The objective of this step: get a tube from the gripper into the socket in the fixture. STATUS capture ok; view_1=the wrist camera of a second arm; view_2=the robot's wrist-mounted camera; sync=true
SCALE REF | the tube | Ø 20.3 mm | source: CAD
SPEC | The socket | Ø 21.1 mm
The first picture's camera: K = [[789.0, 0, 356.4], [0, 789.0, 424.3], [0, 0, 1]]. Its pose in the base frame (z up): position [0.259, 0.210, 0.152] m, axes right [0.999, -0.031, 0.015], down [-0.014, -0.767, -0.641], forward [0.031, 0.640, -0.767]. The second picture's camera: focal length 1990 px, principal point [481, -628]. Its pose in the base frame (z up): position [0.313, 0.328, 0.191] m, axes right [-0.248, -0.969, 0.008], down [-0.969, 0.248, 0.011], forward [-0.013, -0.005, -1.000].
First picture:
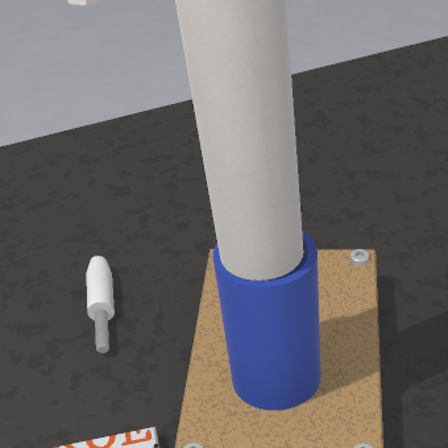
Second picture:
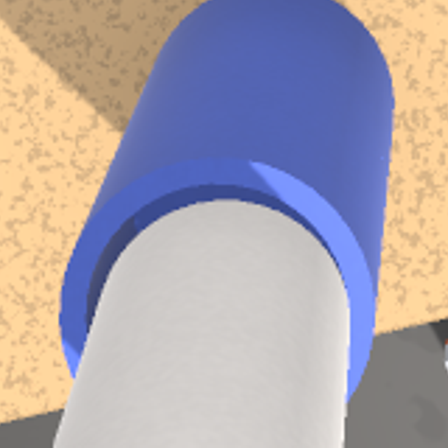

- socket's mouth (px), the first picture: [265, 252]
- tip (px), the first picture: [261, 252]
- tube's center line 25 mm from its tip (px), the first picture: [250, 161]
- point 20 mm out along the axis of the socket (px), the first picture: [258, 181]
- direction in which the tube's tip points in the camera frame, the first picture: [0.00, 0.62, 0.78]
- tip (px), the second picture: [224, 325]
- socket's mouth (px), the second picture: [217, 314]
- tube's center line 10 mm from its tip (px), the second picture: [211, 391]
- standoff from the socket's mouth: 0.5 mm
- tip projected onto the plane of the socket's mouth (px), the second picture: [224, 322]
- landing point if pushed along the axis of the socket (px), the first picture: [262, 254]
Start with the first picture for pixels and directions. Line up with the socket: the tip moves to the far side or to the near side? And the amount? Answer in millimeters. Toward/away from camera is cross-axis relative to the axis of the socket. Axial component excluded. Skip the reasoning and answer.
0.4 mm to the far side
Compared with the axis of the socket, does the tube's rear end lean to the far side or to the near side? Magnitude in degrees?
1 degree to the near side
